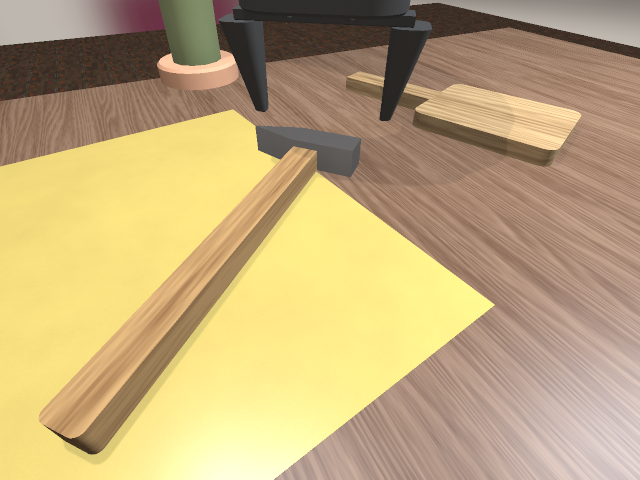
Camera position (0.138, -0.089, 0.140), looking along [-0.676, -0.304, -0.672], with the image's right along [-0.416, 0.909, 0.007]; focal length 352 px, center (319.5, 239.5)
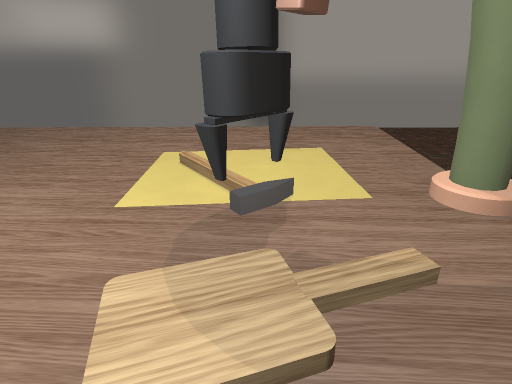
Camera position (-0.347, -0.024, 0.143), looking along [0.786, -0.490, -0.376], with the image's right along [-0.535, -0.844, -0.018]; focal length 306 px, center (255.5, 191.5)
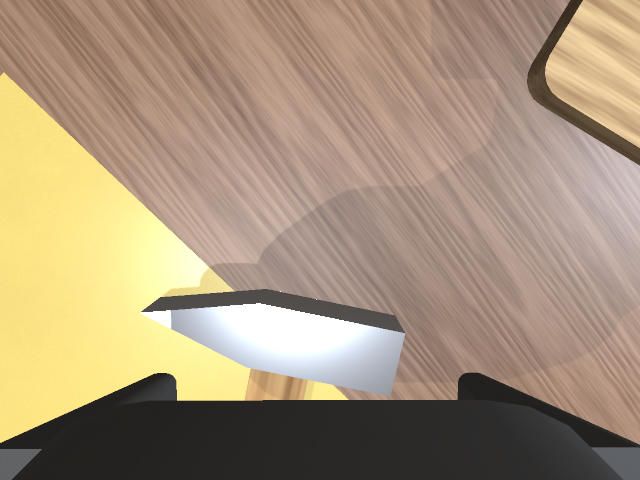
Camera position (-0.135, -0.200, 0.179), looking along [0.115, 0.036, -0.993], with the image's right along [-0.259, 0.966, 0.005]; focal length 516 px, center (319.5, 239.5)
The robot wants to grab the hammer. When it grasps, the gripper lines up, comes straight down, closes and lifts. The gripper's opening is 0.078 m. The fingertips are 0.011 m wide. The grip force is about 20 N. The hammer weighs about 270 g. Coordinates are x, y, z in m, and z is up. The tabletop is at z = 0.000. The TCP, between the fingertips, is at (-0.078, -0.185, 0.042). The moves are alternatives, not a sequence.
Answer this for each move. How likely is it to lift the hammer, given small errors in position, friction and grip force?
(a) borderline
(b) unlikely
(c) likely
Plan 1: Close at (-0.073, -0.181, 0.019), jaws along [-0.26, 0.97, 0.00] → b
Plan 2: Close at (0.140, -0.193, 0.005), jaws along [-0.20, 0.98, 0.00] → b
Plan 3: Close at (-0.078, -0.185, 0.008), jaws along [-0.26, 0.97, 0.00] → c
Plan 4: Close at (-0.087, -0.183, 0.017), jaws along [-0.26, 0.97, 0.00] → b
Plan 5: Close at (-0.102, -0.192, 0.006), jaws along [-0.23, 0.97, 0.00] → b
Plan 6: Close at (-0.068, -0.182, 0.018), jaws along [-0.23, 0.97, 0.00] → b
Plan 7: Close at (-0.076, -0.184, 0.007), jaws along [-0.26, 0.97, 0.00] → c
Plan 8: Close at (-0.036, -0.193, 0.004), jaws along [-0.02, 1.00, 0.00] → c
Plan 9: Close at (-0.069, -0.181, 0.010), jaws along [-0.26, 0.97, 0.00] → c
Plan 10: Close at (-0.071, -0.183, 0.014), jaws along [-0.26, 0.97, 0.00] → a
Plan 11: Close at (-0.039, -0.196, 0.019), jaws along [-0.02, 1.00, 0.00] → b
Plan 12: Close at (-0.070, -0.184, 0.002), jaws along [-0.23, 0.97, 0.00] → c
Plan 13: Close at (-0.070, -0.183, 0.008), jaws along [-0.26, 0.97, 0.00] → c
